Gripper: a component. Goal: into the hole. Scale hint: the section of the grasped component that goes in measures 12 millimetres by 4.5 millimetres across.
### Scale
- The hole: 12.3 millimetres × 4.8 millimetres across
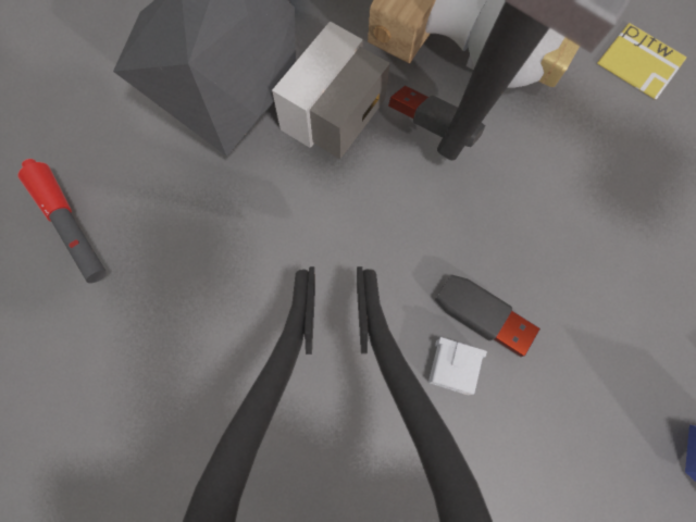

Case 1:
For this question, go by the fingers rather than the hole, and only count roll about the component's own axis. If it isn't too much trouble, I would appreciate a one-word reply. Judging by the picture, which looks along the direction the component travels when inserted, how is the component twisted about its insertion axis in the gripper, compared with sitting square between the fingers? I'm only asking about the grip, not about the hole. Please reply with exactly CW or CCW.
CW
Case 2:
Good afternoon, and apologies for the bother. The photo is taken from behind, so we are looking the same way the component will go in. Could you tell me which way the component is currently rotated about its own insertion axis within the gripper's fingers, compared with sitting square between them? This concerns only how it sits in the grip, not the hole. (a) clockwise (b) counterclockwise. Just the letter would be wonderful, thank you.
a
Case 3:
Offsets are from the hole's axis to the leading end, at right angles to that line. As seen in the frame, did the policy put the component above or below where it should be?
Above
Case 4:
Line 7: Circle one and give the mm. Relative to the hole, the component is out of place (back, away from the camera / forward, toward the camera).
Back, away from the camera, 4.8 mm
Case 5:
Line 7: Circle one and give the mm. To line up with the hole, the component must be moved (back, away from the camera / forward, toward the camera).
Forward, toward the camera, 4.8 mm
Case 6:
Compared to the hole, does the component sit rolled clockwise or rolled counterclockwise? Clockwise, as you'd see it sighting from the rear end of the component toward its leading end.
Clockwise
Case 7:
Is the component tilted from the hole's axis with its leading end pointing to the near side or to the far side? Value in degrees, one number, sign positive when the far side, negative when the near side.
5
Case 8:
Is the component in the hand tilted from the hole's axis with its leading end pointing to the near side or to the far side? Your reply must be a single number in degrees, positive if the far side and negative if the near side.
5
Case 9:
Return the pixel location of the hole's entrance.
[370, 107]
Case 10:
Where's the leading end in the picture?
[396, 95]
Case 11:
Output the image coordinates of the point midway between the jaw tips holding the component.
[460, 132]
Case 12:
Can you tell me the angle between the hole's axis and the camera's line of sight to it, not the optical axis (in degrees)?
75°
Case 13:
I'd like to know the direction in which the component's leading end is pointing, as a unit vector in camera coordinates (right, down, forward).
[-0.83, -0.51, 0.25]
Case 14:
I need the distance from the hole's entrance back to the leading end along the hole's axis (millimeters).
5.7 mm
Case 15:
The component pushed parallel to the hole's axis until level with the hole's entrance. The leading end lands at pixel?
[384, 88]
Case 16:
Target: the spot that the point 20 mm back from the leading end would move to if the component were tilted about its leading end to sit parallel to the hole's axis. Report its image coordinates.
[439, 120]
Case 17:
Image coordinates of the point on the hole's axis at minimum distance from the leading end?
[382, 114]
